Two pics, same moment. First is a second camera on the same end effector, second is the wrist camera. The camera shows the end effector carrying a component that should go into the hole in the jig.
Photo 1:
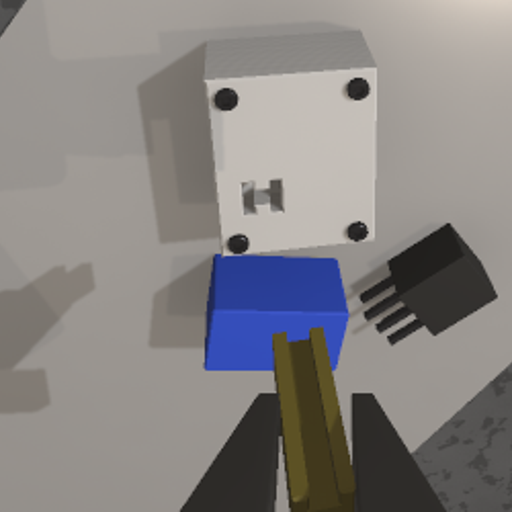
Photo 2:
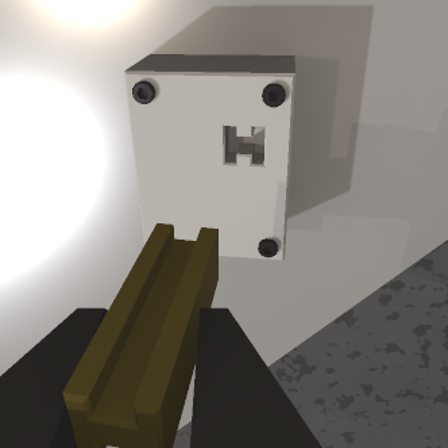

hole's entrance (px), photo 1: (262, 198)
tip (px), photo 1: (297, 347)
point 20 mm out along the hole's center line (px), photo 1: (265, 246)
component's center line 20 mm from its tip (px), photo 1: (311, 432)
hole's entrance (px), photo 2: (244, 146)
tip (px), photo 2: (189, 249)
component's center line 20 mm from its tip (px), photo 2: (155, 333)
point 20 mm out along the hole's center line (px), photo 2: (237, 176)
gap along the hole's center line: 52 mm
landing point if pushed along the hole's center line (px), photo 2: (225, 144)
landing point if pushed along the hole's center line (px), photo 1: (280, 197)

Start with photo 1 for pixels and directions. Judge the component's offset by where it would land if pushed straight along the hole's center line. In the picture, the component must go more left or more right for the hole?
More left

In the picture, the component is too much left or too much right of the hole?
Too much right

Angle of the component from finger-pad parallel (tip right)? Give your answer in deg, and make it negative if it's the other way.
-9.9

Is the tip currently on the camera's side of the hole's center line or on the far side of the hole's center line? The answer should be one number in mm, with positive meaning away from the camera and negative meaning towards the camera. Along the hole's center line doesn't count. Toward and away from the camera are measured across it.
0

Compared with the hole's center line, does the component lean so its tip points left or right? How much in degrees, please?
2.1° left

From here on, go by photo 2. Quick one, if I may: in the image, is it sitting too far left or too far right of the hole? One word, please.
left

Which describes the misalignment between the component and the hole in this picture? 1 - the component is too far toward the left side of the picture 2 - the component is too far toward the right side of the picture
1

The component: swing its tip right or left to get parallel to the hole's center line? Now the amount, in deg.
1.7° left
